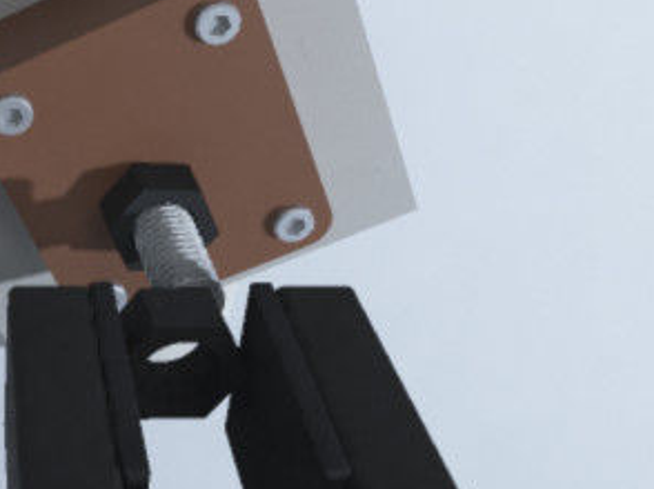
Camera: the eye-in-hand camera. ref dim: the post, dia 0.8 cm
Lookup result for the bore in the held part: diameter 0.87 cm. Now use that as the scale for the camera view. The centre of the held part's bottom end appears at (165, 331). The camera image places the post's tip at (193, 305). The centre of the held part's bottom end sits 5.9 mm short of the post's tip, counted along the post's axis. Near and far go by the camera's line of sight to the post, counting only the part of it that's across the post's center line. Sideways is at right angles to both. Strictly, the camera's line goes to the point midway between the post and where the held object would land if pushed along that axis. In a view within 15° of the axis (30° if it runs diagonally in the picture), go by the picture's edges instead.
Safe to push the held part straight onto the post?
No. Shift the held part 3.9 mm right and 3.2 mm farther from the camera. Then slide it straight on.

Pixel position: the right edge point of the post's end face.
(225, 295)

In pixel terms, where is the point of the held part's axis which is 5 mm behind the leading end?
(176, 362)

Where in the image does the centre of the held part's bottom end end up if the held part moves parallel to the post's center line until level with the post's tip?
(153, 297)

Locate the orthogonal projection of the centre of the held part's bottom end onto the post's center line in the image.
(206, 340)

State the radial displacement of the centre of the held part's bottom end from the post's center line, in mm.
5.1 mm
